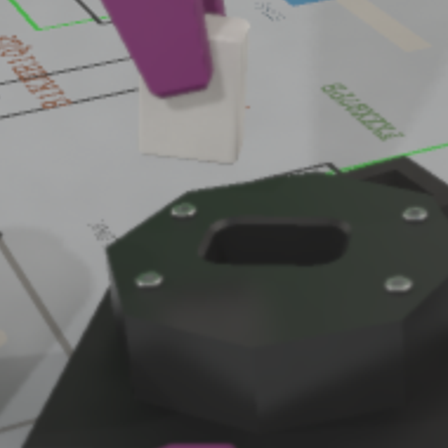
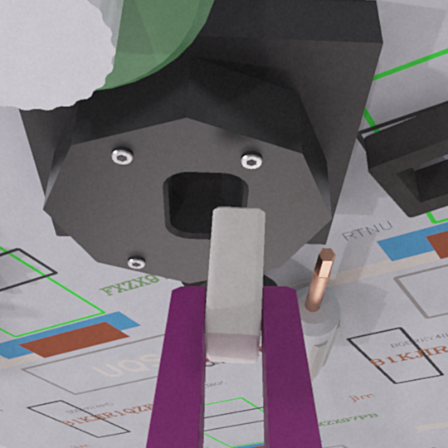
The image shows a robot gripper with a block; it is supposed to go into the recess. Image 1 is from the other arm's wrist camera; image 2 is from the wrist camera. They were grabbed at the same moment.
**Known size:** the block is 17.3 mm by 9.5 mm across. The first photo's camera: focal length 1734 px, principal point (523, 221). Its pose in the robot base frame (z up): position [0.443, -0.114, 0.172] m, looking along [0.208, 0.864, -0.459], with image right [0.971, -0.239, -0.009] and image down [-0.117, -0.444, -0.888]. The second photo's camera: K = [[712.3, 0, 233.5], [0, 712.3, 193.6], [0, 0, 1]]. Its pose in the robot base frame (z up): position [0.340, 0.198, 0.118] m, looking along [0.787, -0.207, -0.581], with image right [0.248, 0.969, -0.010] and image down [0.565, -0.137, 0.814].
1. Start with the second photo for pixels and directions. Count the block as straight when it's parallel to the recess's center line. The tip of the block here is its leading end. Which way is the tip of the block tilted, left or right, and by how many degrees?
Right, 2 degrees
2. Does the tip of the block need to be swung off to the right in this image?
No.
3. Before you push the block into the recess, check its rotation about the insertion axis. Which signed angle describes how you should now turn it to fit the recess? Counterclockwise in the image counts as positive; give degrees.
-3°
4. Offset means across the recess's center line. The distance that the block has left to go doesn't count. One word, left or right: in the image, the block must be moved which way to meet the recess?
left
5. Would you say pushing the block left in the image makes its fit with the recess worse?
No
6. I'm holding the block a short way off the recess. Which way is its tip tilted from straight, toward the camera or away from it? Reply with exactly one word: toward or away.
toward
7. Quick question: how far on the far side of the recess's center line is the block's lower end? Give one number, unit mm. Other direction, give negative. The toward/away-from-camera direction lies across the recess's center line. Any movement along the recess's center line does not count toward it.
-15.1
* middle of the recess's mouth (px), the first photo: (276, 240)
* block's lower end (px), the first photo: (191, 148)
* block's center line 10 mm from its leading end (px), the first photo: (193, 97)
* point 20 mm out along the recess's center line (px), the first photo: (267, 137)
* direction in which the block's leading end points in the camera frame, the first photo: [-0.13, 0.86, 0.50]
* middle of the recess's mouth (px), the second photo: (205, 208)
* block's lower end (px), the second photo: (239, 226)
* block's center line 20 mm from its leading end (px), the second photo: (233, 327)
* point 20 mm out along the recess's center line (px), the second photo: (202, 288)
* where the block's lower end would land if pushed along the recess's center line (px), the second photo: (239, 166)
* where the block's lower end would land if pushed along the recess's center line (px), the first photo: (198, 221)
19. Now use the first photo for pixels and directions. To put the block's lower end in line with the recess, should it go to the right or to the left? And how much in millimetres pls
right, 13.2 mm
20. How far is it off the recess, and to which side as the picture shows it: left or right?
13.2 mm to the left
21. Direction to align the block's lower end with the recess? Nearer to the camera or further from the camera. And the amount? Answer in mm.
nearer, 10.3 mm
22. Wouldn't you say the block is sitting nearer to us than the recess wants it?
No
